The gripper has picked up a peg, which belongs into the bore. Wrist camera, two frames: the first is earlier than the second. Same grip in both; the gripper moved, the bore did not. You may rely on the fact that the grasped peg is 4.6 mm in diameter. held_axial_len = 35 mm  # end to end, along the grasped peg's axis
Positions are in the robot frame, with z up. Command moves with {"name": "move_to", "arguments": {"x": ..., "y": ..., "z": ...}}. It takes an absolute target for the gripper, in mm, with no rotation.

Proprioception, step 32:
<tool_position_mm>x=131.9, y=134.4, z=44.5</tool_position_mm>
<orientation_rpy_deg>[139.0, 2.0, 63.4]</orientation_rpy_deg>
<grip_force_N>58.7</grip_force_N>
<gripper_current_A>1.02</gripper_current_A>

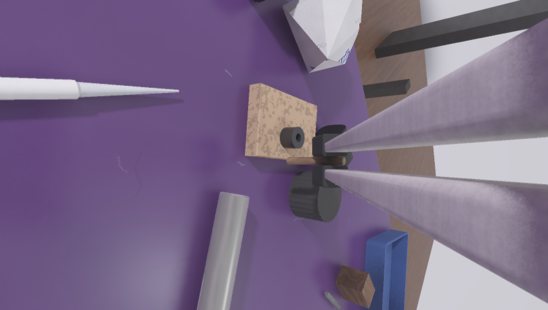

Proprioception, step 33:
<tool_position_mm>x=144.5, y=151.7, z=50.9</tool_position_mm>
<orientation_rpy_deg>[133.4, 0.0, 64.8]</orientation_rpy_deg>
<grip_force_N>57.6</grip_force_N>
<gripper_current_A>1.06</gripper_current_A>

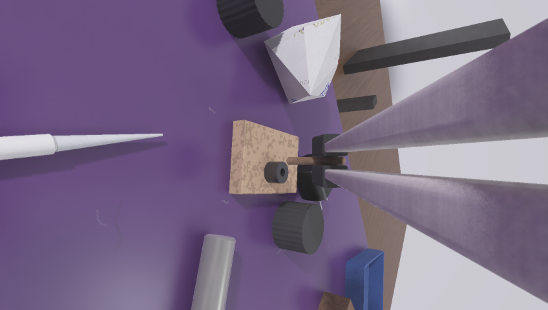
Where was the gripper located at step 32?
x=131.9, y=134.4, z=44.5
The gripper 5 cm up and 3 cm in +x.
{"name": "move_to", "arguments": {"x": 174.5, "y": 151.7, "z": 100.9}}
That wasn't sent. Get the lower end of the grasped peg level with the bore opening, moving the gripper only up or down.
{"name": "move_to", "arguments": {"x": 144.5, "y": 151.7, "z": 42.6}}
